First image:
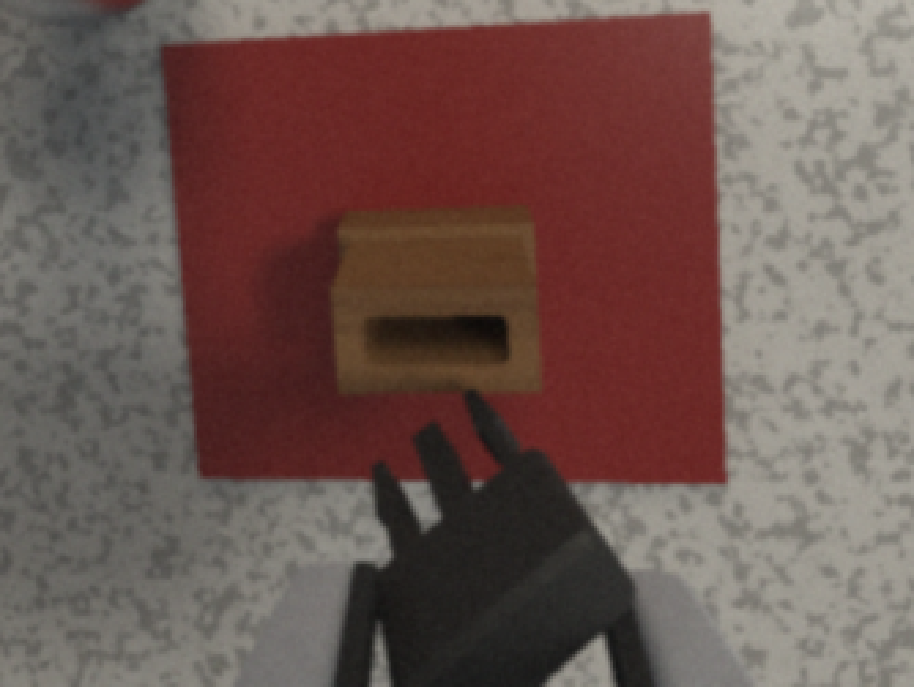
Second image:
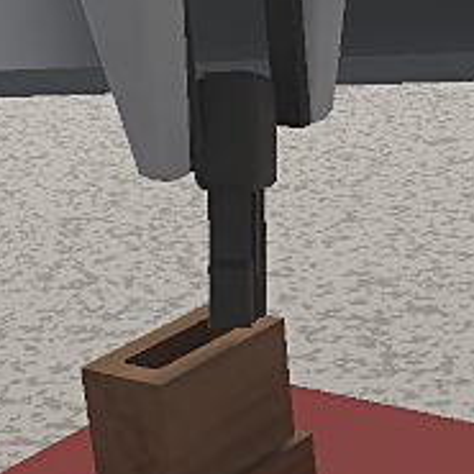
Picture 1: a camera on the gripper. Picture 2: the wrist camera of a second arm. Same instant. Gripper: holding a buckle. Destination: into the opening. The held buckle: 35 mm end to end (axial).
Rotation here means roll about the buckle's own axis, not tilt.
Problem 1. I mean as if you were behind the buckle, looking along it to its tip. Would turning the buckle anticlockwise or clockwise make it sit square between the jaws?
clockwise
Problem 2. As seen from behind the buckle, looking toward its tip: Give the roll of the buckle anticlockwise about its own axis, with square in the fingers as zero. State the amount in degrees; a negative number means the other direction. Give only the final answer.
32
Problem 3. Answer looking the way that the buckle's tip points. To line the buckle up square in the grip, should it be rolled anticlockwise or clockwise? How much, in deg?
32° clockwise
